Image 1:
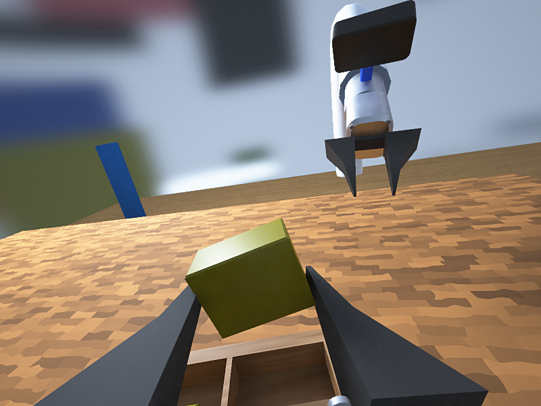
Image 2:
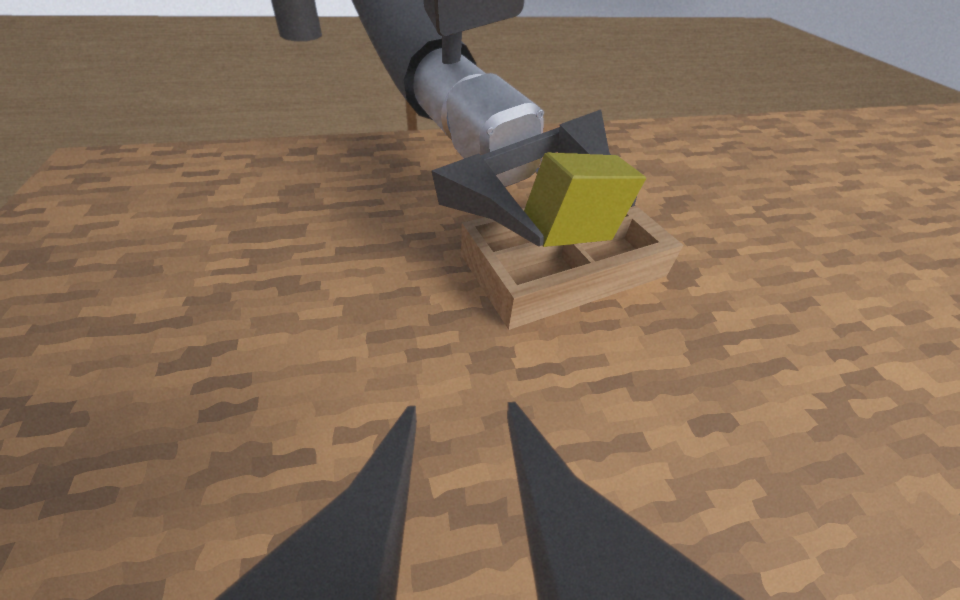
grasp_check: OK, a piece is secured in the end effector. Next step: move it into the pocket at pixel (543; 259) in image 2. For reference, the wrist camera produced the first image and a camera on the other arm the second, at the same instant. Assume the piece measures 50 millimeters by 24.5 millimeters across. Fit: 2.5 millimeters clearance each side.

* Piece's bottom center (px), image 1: [268, 305]
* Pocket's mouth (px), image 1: [280, 374]
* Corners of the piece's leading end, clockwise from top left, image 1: [229, 305], [304, 277], [314, 305], [225, 337]
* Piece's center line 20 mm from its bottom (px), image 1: [253, 277]
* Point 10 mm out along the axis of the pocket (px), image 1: [277, 361]
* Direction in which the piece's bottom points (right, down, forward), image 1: [0.37, 0.87, 0.32]
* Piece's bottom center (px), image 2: [566, 231]
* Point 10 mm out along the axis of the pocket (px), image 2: [546, 247]
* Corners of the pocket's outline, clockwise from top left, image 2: [495, 255], [566, 236], [591, 262], [517, 285]
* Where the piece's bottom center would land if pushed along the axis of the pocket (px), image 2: [555, 273]
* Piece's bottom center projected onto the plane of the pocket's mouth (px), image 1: [277, 349]

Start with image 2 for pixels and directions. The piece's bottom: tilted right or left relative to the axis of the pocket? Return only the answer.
Left

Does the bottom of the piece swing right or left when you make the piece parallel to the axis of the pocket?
Right

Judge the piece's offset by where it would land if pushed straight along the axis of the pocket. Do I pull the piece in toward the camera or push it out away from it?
Push it out away from the camera, 11.3 mm.

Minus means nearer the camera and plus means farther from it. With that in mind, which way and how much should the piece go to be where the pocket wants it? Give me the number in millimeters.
+11.3 mm

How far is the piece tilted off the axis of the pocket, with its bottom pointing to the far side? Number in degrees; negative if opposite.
-8

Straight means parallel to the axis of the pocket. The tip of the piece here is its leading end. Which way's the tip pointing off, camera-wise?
Toward the camera.

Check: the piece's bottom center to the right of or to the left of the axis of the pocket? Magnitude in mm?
9.7 mm right

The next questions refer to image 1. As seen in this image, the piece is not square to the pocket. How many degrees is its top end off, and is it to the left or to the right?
12 degrees, to the left

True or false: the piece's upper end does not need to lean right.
false
